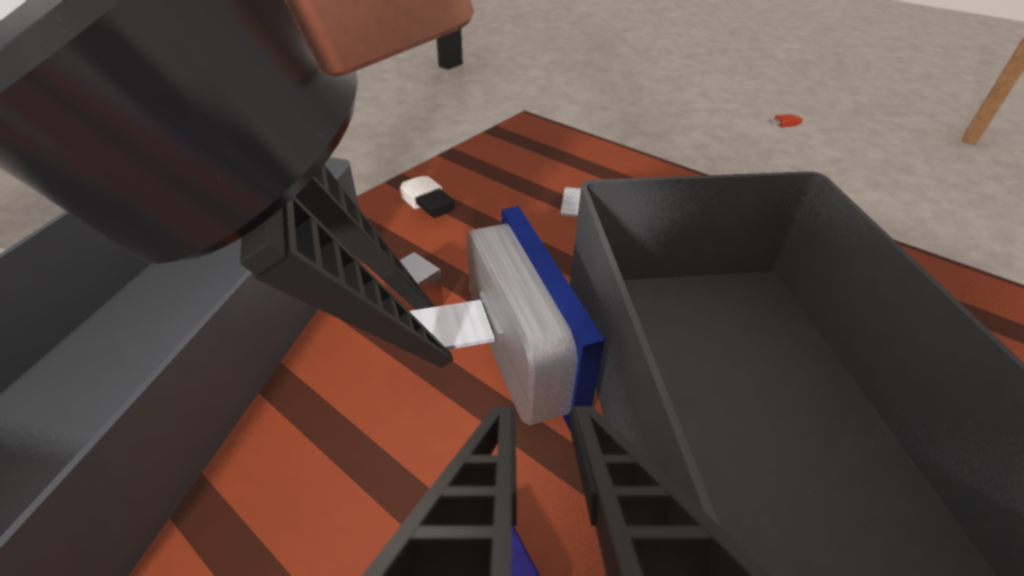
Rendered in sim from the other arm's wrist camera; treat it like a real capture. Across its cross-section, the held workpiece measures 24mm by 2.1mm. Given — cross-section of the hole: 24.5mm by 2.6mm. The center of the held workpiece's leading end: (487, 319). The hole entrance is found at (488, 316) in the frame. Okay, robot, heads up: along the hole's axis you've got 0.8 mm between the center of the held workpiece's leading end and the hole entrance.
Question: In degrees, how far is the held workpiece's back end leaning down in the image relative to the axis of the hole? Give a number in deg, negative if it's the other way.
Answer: -3.4

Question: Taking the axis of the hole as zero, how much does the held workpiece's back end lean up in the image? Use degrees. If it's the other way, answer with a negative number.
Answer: +3.4

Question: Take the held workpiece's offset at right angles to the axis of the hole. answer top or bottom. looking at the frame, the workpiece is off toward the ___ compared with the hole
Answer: bottom

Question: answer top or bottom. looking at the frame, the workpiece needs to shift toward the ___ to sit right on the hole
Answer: top
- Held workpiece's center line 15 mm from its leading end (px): (453, 325)
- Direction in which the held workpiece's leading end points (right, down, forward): [0.96, -0.15, 0.24]
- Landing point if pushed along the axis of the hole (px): (489, 319)
